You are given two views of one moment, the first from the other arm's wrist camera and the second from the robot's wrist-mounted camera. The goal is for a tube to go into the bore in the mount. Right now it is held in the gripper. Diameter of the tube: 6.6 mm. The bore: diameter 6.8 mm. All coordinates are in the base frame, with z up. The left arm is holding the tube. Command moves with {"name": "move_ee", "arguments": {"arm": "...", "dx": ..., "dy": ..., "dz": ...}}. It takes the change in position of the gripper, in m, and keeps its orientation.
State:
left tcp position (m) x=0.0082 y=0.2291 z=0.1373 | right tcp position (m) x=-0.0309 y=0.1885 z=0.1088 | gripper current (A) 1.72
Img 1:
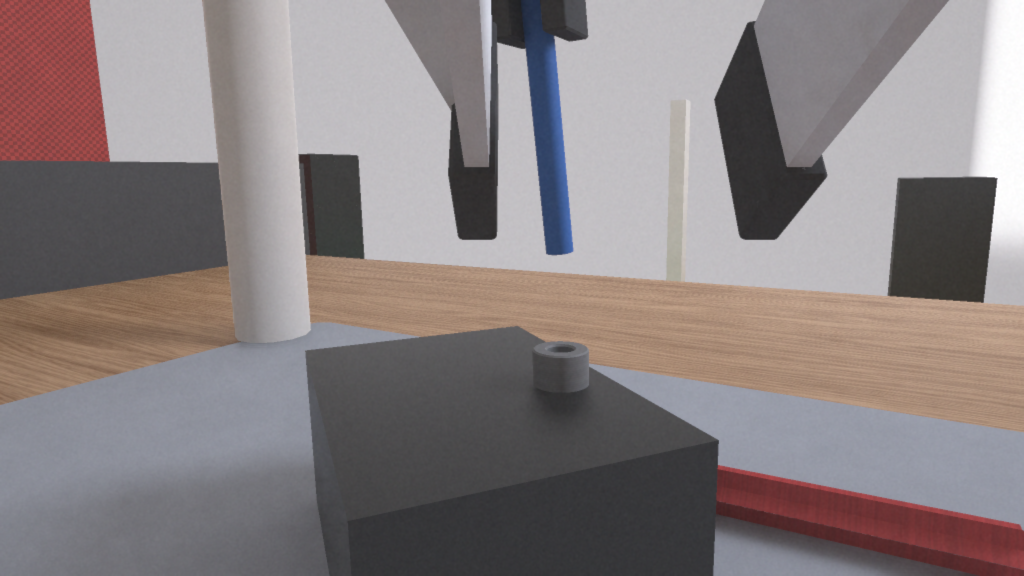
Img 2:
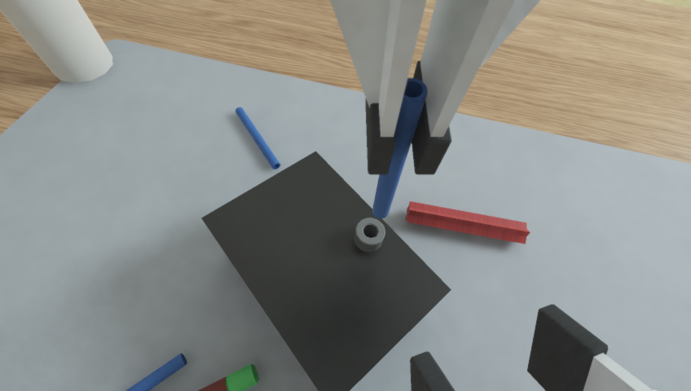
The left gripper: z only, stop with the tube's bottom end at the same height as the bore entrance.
{"name": "move_ee", "arguments": {"arm": "left", "dx": 0.0000, "dy": 0.0000, "dz": -0.0246}}
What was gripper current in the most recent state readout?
1.72 A
